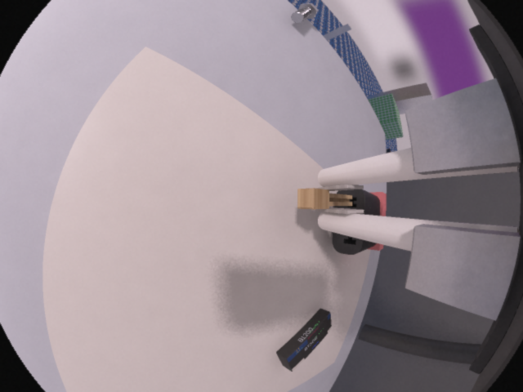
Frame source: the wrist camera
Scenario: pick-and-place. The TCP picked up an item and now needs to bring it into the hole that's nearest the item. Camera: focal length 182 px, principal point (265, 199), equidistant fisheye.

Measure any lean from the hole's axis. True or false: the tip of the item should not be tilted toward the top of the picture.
True
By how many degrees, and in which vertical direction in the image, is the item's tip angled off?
4° up
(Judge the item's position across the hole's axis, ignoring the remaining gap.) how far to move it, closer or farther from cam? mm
closer, 1.5 mm
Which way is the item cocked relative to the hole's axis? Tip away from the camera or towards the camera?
away
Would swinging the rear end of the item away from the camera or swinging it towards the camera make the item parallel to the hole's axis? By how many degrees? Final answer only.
2 degrees away
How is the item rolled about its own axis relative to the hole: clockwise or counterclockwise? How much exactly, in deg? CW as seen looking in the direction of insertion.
Unclear from this view: somewhere between 24 degrees clockwise and 3 degrees counterclockwise. A closer look or another angle would help.
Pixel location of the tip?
(347, 200)
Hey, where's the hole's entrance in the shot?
(352, 202)
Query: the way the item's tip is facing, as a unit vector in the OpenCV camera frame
[0.75, 0.02, 0.66]
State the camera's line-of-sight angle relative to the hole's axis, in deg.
23
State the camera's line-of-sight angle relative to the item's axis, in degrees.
23
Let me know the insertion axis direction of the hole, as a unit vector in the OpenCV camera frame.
[0.76, 0.10, 0.64]
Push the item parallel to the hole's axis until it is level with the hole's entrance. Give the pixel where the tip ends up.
(350, 201)
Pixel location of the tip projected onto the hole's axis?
(349, 201)
